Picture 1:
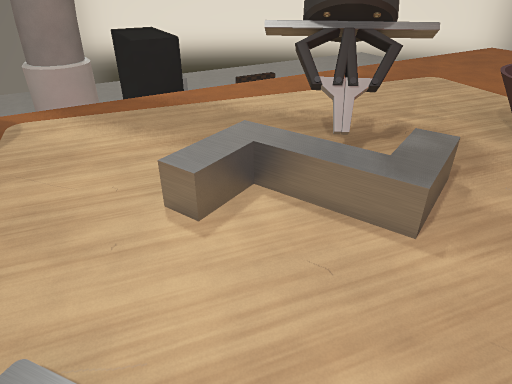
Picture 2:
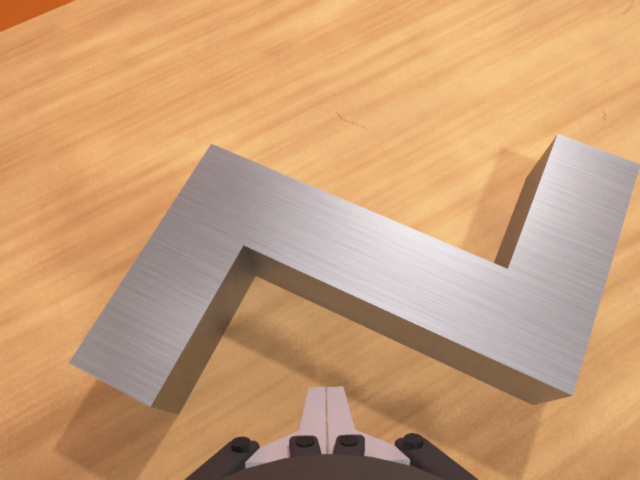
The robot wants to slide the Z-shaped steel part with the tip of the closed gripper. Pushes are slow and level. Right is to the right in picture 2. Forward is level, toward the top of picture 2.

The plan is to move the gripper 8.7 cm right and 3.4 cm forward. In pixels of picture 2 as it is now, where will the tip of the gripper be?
(593, 295)

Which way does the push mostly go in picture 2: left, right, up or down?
right

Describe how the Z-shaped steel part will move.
It slides, and turns counterclockwise by about 20° (seen from above).

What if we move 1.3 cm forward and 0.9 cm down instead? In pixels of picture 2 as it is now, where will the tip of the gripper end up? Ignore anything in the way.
(326, 366)

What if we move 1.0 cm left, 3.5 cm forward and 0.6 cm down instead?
(296, 299)
